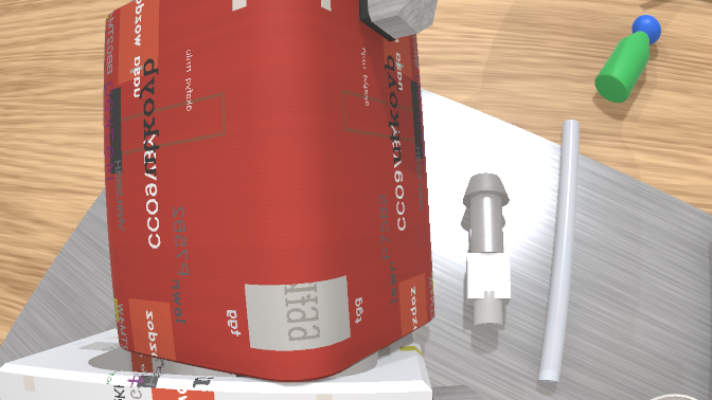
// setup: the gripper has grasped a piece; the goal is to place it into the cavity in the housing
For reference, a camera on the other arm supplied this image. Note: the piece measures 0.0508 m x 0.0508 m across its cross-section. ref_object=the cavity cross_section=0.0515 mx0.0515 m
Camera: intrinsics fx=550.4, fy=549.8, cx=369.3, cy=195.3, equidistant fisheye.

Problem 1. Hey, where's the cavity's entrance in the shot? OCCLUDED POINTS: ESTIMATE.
[249, 344]

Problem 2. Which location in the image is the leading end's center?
[280, 333]

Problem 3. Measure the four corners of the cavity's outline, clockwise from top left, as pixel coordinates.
[70, 366], [178, 323], [380, 322], [375, 377]

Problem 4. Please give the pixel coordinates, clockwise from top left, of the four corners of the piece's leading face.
[108, 346], [264, 304], [442, 314], [312, 387]

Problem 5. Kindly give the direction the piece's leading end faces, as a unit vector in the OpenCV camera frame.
[0.06, 1.00, -0.01]

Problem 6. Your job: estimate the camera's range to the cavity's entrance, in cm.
11.2 cm

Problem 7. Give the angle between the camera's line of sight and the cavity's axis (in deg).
79

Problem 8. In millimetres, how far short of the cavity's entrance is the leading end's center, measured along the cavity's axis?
2.0 mm

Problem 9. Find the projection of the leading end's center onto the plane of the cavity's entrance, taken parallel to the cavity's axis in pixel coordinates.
[281, 343]

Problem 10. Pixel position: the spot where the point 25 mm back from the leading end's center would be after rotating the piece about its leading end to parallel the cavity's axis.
[276, 209]

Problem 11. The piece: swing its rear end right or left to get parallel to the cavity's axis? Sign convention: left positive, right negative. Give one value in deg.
-2

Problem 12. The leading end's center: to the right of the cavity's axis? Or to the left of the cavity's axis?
right

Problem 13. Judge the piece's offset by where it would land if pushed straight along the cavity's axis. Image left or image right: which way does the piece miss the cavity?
Image right

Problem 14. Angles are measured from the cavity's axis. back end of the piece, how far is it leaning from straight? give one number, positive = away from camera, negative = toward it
-3°

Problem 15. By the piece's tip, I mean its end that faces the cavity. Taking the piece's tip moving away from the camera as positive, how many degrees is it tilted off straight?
3°

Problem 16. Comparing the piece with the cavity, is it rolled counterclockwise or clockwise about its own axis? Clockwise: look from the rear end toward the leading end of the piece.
clockwise
